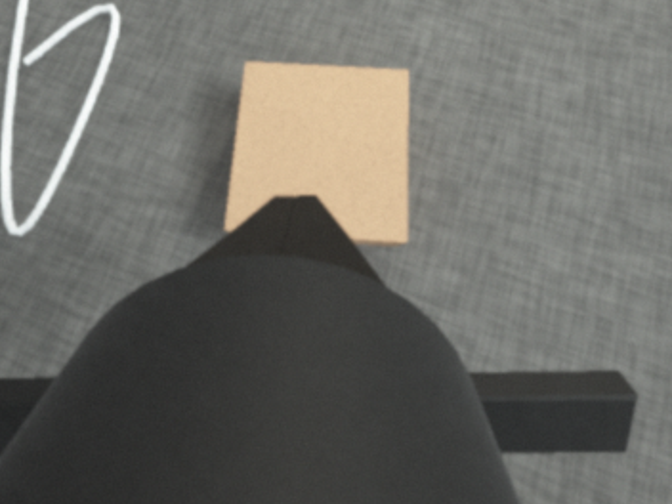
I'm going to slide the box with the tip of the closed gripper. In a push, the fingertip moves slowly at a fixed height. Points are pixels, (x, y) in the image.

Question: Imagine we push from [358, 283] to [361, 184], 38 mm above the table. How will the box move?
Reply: It slides, and turns counterclockwise by about 15° (seen from above).
